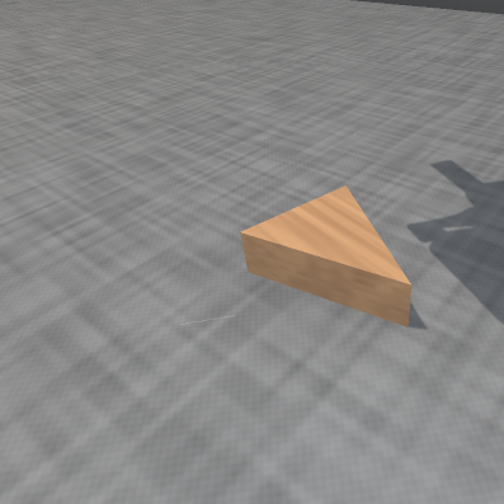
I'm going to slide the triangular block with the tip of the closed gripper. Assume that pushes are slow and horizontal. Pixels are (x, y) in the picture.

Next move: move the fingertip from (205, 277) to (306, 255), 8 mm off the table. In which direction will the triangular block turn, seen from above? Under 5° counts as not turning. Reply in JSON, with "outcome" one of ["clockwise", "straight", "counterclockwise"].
{"outcome": "clockwise"}
